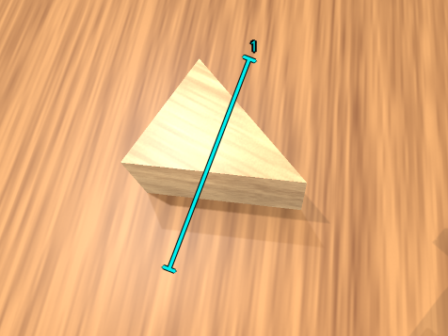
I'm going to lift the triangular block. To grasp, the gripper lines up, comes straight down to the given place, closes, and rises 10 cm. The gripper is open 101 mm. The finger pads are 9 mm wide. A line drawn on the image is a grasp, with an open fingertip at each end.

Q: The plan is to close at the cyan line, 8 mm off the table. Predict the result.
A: It's held firmly, and lifts cleanly.
